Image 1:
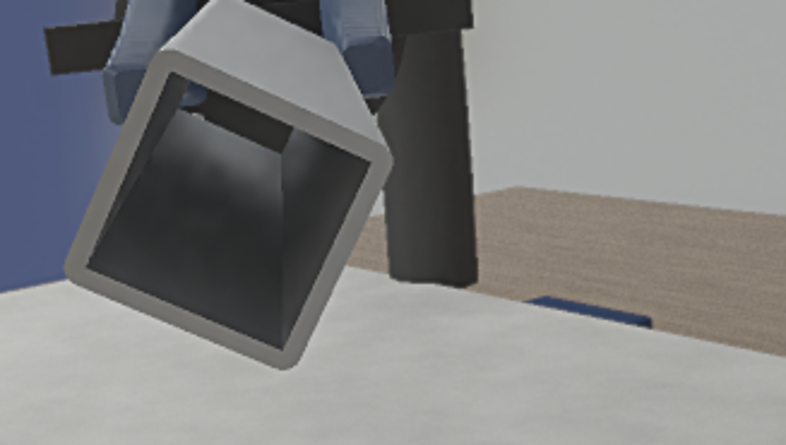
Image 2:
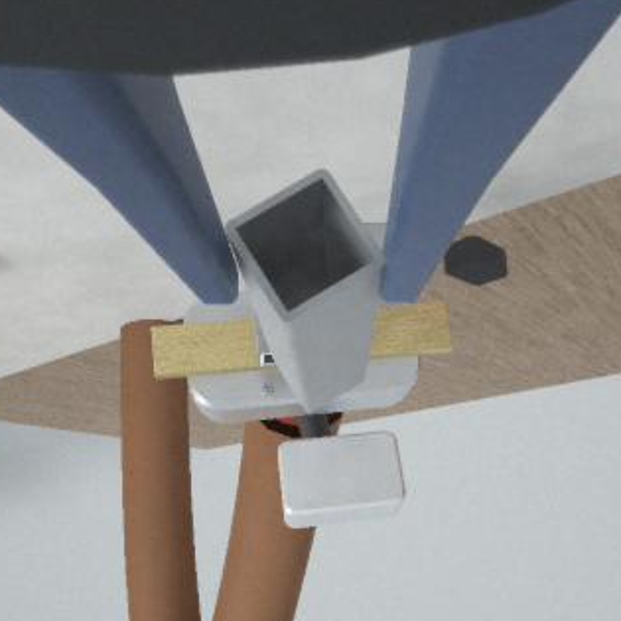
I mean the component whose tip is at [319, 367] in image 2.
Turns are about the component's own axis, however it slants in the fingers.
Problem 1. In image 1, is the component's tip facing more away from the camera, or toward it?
toward
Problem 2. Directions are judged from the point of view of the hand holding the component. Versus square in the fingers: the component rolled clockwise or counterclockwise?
counterclockwise
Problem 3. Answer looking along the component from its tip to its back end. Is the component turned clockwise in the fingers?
yes
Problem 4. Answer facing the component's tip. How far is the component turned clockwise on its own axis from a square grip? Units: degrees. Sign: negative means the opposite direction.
31.2
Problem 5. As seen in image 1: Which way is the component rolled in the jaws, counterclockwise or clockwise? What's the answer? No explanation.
clockwise
